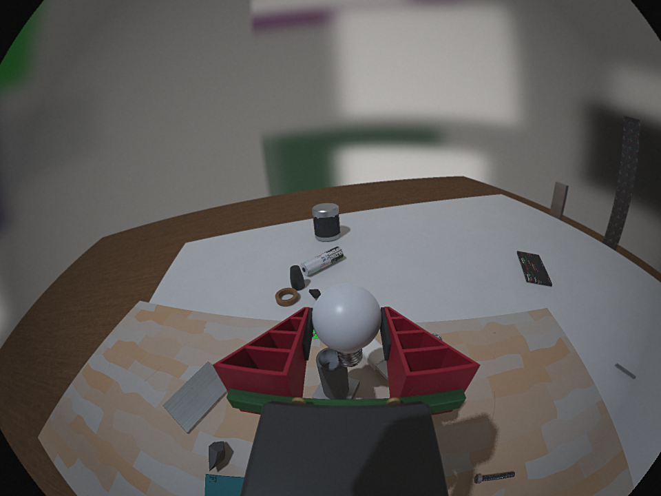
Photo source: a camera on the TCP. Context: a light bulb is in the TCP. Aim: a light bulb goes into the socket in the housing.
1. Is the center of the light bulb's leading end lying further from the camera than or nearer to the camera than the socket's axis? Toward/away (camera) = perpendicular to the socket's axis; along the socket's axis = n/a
nearer

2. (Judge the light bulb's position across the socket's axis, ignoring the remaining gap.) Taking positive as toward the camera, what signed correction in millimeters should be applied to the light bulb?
-6.4 mm

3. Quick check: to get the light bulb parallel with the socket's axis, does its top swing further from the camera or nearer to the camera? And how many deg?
1° further
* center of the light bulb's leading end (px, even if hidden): [349, 357]
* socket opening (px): [331, 358]
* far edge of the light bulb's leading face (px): [348, 348]
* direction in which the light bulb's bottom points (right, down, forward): [0.08, 0.88, 0.47]
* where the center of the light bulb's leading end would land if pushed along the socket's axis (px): [350, 363]
